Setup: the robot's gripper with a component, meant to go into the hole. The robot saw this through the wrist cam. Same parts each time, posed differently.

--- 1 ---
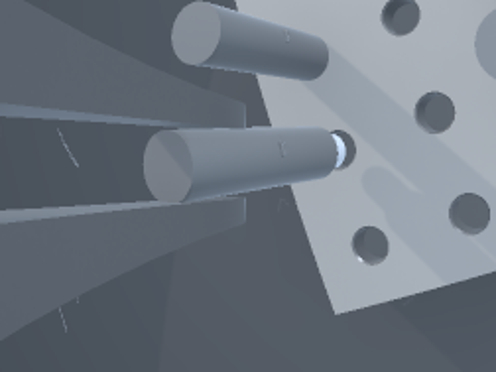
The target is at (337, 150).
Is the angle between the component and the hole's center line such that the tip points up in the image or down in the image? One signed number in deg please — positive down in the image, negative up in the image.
0
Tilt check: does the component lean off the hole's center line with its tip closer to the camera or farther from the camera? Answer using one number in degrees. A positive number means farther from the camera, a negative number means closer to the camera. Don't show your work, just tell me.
-5
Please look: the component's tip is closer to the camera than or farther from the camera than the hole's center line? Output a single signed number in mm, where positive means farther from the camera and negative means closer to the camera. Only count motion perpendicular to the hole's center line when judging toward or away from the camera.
-1.5
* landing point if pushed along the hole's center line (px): (343, 150)
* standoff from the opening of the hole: 6.8 mm

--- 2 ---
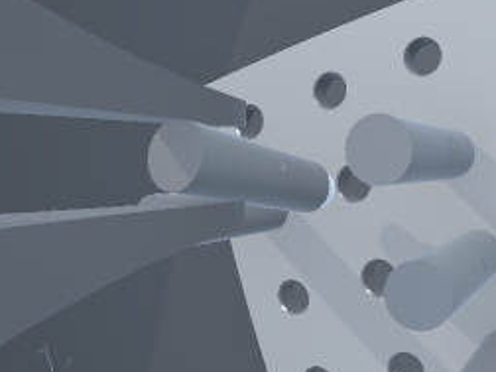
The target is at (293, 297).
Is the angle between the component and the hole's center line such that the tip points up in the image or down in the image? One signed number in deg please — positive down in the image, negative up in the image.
8
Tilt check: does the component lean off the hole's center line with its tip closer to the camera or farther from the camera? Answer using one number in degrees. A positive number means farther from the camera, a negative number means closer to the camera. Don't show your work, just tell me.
3
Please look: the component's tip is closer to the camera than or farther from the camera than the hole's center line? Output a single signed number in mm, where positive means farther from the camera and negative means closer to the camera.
-21.8
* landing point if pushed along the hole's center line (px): (341, 187)
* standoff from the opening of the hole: 11.2 mm

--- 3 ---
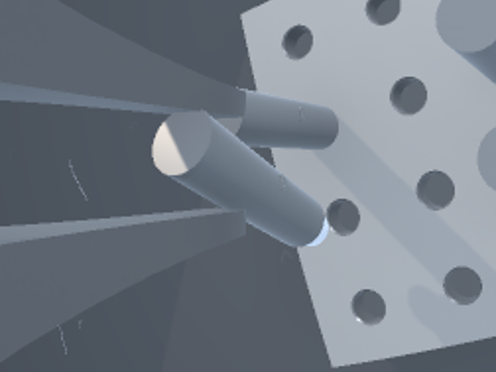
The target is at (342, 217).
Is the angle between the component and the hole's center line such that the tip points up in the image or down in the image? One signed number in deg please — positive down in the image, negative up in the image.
21
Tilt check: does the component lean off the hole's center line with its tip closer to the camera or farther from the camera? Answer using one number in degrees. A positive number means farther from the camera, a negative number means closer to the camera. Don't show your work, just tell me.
6
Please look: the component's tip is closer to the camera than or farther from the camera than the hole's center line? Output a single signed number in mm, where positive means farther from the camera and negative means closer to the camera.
0.0
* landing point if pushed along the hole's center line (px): (344, 222)
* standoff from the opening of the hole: 17.1 mm

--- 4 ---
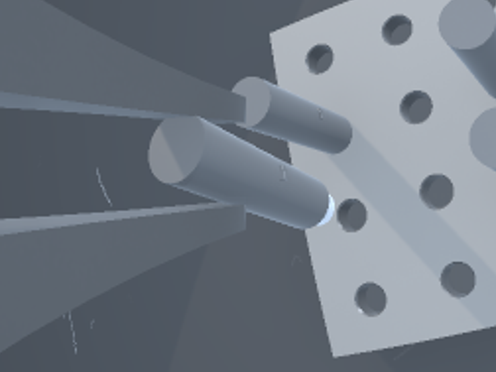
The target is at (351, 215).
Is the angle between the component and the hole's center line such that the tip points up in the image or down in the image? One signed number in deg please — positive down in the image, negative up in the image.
8
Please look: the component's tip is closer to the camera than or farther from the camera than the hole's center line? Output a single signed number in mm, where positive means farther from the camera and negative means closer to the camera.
-5.5
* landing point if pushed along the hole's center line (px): (370, 213)
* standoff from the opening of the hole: 29.7 mm
